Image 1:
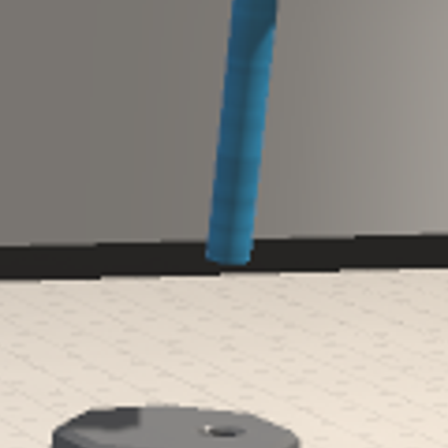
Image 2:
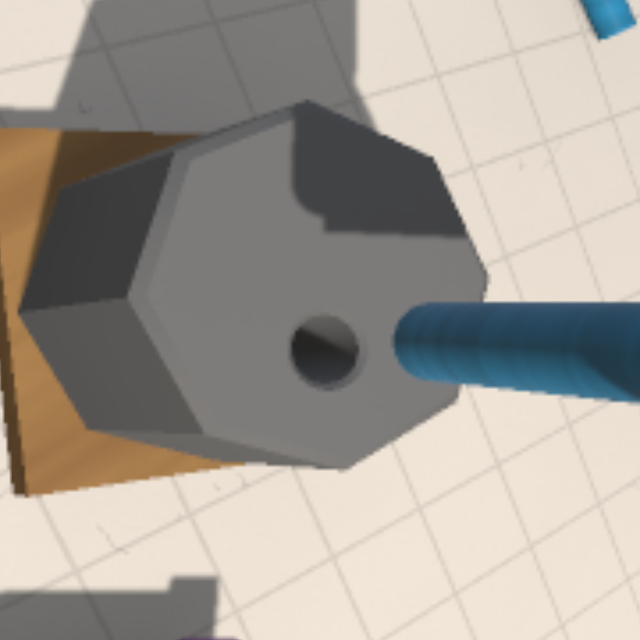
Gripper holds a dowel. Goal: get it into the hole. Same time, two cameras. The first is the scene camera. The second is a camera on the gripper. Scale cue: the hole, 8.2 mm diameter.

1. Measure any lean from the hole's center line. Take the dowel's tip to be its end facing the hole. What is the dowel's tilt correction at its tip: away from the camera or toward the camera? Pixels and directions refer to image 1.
The tip needs 7° toward the camera.
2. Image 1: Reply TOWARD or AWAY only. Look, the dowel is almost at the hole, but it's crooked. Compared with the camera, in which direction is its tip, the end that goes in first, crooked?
AWAY
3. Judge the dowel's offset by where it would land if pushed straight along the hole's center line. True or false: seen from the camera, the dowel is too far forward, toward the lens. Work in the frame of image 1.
True
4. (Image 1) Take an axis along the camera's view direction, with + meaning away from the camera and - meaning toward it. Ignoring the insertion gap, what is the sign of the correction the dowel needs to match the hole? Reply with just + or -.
+
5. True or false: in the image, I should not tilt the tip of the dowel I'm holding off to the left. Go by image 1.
True
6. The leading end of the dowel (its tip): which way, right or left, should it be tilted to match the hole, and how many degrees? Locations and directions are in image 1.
Right, 3°
